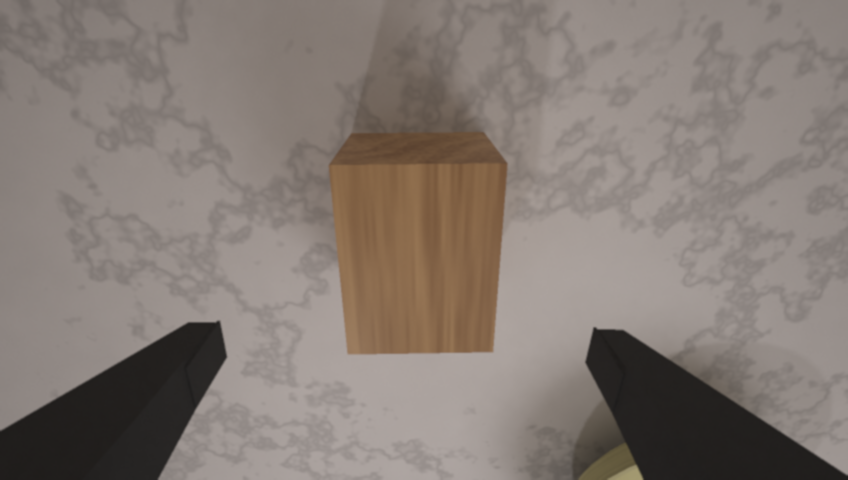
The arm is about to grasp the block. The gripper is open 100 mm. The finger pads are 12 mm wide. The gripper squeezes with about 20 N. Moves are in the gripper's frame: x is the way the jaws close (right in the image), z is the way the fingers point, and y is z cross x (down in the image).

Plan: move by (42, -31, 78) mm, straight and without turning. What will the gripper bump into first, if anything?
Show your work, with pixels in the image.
Path of the gripper's tip: (408, 341) to (513, 164)
Height above the table: 109 mm to 31 mm
After 62 mm, a finger hits the block at (349, 189).
Answer: The block
